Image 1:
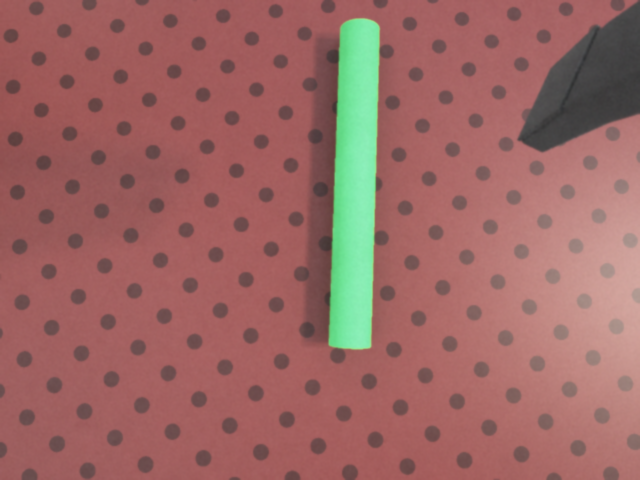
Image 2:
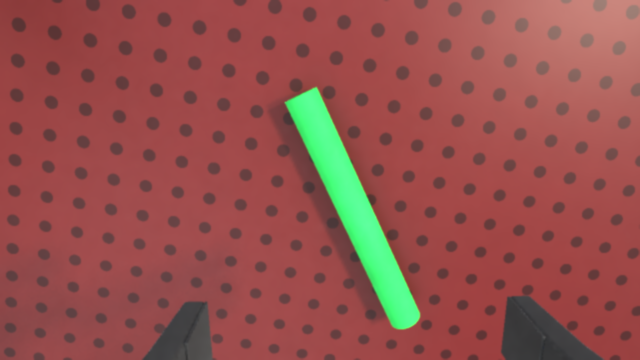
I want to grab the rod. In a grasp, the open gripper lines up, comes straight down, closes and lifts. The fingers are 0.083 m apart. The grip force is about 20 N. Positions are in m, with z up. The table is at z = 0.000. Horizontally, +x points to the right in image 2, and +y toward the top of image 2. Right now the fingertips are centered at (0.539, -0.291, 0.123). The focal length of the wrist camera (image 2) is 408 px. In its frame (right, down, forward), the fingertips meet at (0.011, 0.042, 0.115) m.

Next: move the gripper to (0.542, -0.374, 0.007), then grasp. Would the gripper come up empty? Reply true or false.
true
